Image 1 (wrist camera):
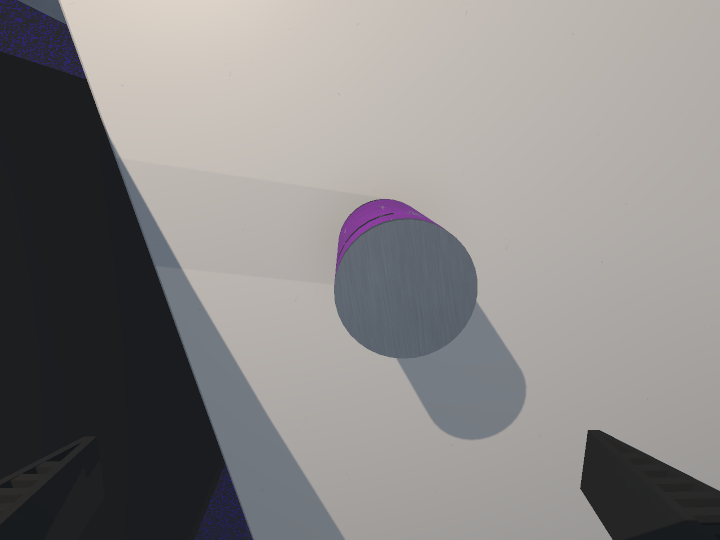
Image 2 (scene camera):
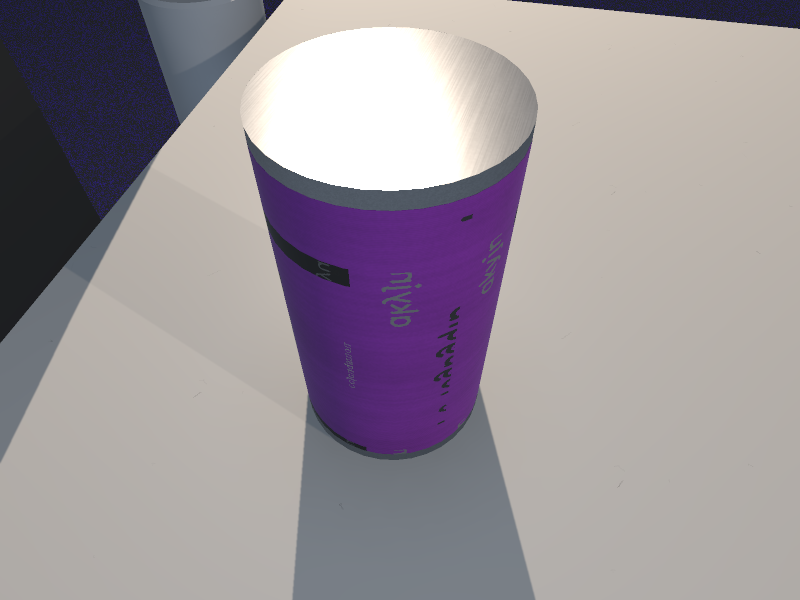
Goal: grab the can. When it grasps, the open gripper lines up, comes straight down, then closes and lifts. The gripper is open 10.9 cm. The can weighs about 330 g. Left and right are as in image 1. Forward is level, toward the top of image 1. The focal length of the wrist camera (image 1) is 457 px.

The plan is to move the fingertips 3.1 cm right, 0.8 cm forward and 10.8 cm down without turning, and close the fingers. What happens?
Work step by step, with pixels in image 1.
Open fingertips: [293, 295] and [533, 294]
Their height above the table: 12.4 cm
Way in: clear.
Between the pads: nothing. They close 0.2 cm short of it.
Answer: The fingers miss it, and close on air.

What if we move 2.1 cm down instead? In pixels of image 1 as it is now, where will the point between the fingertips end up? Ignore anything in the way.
[344, 414]

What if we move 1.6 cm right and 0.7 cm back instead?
[418, 489]

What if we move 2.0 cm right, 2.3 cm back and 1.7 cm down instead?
[420, 497]
